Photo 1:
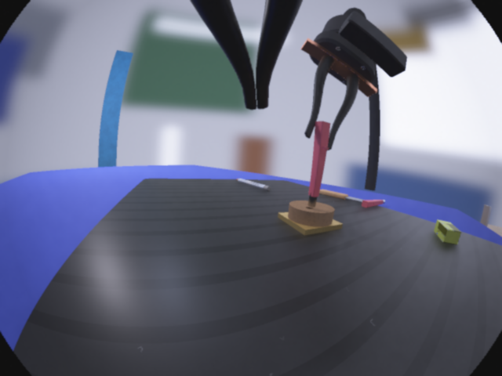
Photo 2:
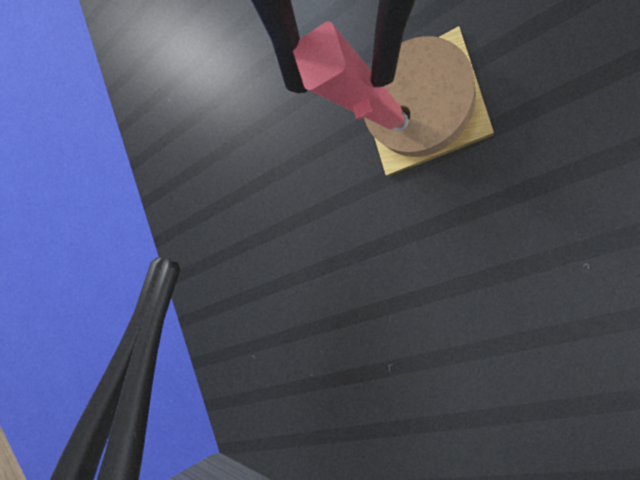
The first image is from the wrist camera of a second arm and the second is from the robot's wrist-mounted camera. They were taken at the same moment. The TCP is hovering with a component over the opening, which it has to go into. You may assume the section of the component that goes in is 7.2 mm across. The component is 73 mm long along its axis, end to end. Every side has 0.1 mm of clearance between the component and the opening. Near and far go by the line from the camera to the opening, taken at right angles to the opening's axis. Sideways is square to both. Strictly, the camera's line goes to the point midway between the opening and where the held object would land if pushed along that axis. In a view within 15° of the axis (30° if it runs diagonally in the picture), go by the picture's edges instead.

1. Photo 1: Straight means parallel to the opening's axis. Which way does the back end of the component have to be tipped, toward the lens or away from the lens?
Away from the lens
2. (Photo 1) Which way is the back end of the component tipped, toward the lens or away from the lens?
Toward the lens
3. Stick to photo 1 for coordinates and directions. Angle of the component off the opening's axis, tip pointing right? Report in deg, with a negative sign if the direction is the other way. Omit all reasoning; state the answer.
-2
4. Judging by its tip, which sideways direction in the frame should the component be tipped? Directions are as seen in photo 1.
Right
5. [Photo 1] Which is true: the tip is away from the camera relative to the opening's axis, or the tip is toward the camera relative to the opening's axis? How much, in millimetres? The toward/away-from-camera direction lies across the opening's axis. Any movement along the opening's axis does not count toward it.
Toward, 3.0 mm
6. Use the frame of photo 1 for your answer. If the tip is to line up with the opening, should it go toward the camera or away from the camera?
Away
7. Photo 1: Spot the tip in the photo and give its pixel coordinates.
(311, 205)
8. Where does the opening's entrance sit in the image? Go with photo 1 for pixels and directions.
(309, 207)
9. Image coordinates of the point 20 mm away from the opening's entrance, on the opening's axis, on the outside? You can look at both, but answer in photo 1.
(312, 186)
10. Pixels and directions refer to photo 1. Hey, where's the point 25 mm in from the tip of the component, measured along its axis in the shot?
(316, 178)
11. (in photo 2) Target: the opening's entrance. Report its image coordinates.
(401, 115)
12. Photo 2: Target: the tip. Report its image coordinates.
(399, 121)
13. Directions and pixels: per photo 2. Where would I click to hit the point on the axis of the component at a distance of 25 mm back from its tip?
(382, 108)
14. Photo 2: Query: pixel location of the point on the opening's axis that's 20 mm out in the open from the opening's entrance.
(388, 100)
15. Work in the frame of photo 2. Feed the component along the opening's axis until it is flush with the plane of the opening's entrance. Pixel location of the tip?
(401, 123)
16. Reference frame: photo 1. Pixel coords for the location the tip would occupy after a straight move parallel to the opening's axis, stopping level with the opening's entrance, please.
(311, 208)
